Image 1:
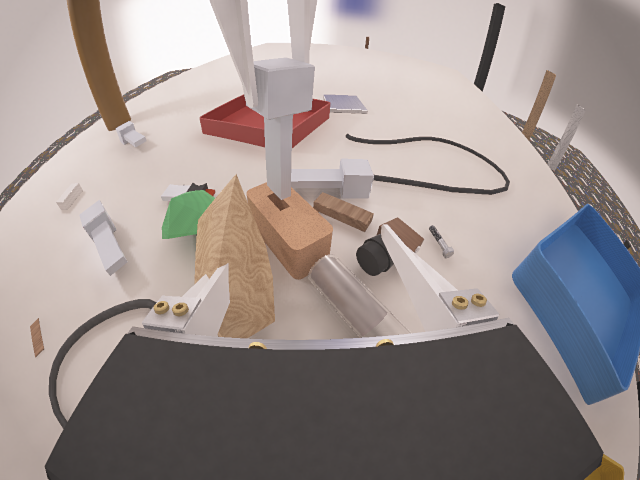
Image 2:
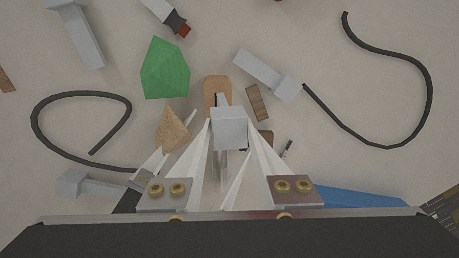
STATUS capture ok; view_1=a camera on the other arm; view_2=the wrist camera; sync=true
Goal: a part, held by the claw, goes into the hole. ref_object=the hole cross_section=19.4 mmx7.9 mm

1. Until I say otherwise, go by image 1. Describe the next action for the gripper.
Tilt the part's rear end 2° left, pivoting on its tip. Shift the part 1.0 mm left and 2.8 mm toward the camera. Then slide it straight in.

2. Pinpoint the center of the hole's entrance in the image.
(278, 201)

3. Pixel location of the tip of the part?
(278, 190)

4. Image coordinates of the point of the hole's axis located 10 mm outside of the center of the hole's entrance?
(277, 190)

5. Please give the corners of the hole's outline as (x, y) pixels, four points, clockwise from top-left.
(266, 196), (276, 192), (290, 206), (280, 210)

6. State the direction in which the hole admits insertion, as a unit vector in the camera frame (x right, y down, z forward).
[-0.05, 0.65, 0.76]

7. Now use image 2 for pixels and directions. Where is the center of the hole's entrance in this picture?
(218, 101)

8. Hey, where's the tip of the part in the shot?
(220, 100)

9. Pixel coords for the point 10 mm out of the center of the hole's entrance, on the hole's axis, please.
(218, 103)

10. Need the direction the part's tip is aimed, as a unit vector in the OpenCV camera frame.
[-0.13, -0.41, 0.90]

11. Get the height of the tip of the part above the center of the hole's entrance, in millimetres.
7.1 mm

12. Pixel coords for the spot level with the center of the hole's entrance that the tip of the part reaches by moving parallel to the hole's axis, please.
(219, 99)

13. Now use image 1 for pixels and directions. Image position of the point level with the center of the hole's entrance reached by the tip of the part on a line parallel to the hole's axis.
(279, 198)

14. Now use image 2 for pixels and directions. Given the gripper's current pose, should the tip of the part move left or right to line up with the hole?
Left

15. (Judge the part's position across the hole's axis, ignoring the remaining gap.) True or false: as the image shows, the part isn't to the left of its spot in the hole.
True
